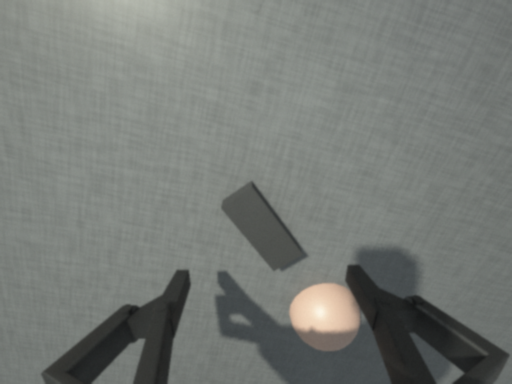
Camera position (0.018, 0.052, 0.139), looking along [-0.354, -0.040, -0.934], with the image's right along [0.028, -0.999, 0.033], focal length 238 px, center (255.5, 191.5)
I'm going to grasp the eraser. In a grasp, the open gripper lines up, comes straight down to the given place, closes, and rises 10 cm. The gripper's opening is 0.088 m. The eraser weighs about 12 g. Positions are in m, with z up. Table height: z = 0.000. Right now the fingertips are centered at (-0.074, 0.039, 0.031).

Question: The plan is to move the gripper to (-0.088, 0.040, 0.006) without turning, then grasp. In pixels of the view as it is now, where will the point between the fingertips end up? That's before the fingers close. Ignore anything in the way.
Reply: (264, 267)

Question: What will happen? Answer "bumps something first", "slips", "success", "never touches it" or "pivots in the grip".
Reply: slips
